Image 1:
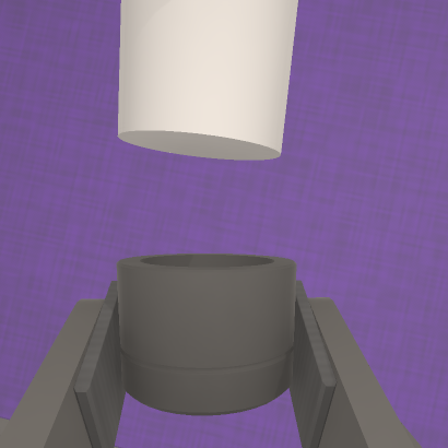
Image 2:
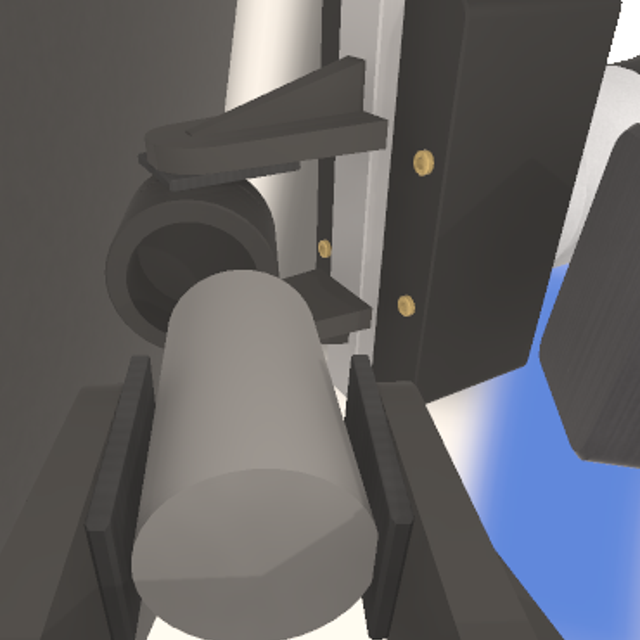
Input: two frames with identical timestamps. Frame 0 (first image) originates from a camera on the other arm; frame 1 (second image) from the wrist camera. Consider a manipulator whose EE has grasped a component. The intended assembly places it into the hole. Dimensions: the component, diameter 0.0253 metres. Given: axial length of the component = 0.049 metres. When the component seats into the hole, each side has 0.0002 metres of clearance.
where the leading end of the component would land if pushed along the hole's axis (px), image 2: (243, 287)
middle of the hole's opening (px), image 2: (193, 284)
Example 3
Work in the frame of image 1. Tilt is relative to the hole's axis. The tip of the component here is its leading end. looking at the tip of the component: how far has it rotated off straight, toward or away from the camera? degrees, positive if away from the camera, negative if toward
+2.7°
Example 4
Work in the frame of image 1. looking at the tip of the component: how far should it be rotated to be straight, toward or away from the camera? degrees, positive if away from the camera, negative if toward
-2.7°
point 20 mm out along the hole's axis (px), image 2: (184, 340)
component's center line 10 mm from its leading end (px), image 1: (206, 78)
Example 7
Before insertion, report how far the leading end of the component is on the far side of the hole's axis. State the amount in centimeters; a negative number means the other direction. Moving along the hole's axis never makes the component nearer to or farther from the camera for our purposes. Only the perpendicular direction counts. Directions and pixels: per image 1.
-0.96
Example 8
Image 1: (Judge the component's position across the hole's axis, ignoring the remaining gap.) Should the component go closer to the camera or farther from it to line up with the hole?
Farther
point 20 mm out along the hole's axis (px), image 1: (207, 150)
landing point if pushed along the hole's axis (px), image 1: (202, 265)
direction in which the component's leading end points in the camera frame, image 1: [-0.10, 0.97, 0.22]
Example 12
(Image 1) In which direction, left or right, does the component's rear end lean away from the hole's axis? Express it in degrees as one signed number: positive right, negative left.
+4.7
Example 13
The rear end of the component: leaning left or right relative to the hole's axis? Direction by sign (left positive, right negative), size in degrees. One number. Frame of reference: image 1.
-4.7
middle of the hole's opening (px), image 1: (208, 259)
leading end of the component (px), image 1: (201, 147)
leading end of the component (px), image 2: (242, 339)
